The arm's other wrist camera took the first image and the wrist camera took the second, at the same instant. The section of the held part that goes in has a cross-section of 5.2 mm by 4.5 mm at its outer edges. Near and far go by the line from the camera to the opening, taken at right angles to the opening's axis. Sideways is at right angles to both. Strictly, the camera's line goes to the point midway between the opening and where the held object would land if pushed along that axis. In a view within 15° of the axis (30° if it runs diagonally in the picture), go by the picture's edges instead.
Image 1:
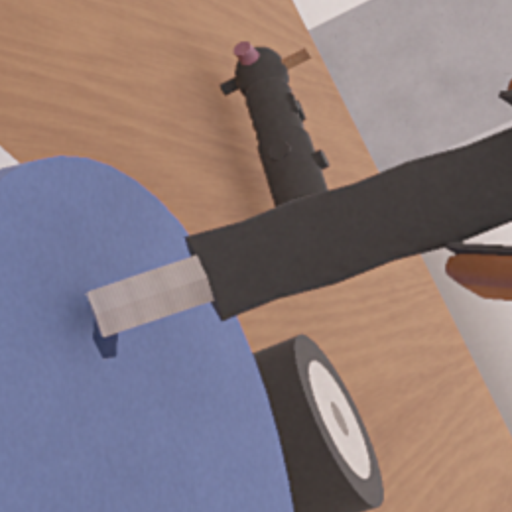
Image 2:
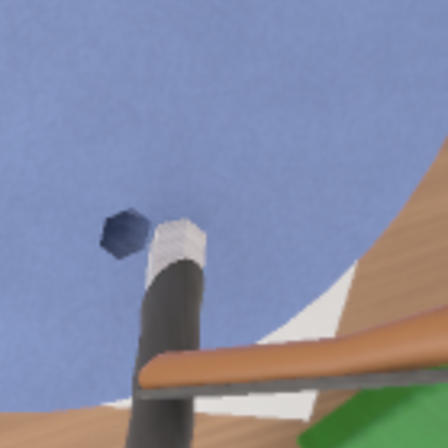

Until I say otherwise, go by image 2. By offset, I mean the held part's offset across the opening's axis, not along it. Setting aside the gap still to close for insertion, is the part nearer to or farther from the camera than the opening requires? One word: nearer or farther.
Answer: farther
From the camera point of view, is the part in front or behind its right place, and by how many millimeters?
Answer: Behind, 4 mm
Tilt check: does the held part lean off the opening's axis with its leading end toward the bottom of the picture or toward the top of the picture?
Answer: Up
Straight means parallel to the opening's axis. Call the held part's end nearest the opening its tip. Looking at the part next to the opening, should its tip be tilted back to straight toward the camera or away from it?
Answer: Its tip should be tilted back toward the camera.
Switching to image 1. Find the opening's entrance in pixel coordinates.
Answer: [105, 334]
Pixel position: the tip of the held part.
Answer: [94, 314]
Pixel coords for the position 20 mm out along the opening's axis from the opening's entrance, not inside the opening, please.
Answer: [305, 308]
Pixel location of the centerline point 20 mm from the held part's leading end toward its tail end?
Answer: [298, 246]
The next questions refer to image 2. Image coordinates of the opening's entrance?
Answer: [125, 233]
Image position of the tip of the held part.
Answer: [177, 238]
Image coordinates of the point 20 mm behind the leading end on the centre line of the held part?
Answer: [166, 356]
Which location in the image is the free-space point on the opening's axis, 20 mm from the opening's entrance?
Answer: [226, 280]
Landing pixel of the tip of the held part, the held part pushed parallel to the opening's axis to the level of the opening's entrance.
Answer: [171, 235]
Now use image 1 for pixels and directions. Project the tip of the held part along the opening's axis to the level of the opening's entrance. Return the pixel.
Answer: [81, 316]
